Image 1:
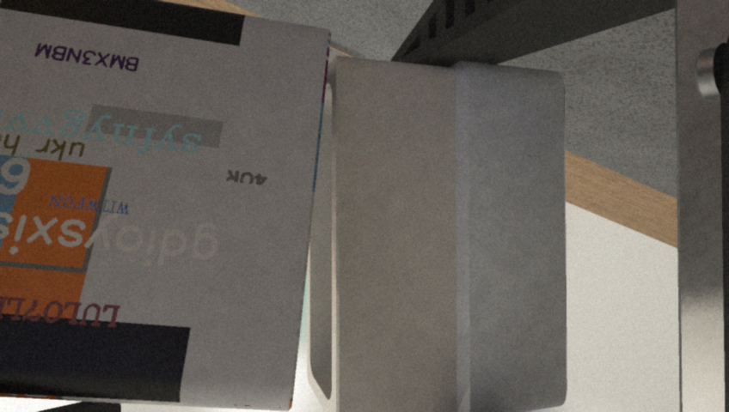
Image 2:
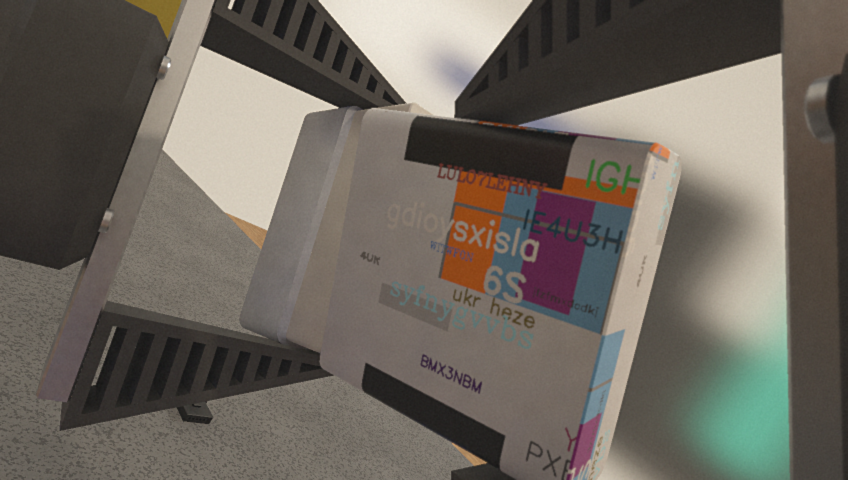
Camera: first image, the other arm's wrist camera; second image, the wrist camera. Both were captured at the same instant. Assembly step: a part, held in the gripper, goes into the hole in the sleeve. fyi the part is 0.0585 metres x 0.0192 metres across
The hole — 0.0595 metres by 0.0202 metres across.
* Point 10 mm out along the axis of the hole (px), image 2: (441, 244)
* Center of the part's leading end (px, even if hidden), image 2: (370, 243)
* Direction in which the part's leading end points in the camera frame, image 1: [0.98, 0.11, 0.14]
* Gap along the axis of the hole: 5 mm
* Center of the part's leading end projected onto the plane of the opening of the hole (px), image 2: (355, 241)
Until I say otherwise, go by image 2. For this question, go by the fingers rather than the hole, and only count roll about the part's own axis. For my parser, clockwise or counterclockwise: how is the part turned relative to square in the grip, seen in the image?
counterclockwise
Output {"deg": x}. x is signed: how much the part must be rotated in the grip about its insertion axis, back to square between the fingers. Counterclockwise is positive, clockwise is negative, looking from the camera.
{"deg": -2}
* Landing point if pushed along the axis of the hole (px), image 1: (343, 210)
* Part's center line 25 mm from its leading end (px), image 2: (458, 272)
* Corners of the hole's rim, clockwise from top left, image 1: (331, 77), (331, 407), (309, 371), (310, 102)
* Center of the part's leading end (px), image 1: (310, 210)
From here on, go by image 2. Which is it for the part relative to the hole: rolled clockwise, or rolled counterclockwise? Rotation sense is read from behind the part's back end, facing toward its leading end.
Counterclockwise
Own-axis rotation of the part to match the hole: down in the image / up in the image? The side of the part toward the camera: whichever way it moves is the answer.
Up
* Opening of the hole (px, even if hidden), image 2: (413, 241)
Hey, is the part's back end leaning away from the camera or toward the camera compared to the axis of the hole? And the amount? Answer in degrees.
8 deg away
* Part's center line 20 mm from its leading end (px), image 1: (181, 195)
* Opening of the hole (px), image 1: (319, 238)
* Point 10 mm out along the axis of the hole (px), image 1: (269, 239)
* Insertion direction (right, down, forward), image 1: [0.95, 0.00, 0.31]
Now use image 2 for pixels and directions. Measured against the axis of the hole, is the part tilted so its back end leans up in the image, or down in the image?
Down
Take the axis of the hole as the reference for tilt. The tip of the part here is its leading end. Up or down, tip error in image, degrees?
Up 8°
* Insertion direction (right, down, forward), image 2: [-0.70, -0.08, 0.71]
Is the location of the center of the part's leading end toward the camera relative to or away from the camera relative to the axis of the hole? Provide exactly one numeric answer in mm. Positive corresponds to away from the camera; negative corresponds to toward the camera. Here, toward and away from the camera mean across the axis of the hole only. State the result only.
-19
